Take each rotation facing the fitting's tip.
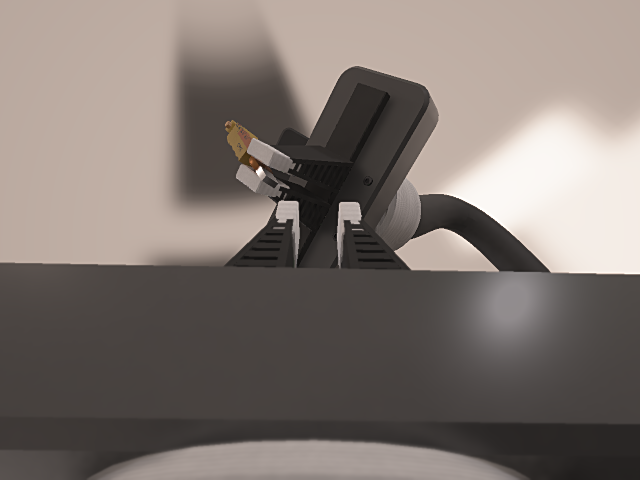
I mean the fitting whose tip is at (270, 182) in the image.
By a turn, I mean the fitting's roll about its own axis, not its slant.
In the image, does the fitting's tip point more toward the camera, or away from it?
toward
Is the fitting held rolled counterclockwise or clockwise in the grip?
clockwise
